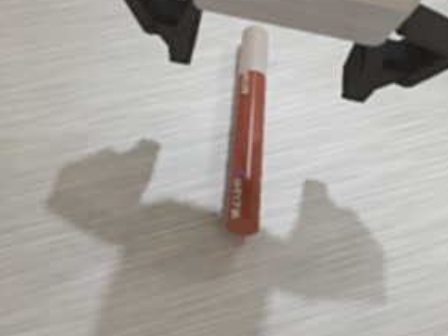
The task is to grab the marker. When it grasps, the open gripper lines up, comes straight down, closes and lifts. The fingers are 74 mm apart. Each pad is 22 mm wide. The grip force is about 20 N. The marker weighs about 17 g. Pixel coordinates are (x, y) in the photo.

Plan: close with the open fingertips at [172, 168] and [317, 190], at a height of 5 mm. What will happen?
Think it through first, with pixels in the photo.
Way in: clear.
The fingers overlap it by 11 mm from their tips.
Width at the pads: 16 mm
Once gripped, the pads press on it head-on.
Weight: about 17 g
Center of mass: [249, 117], 40 mm horizontally from the middle of where it's gripped
The pads can hold that.
Answer: It's held firmly, and lifts cleanly.
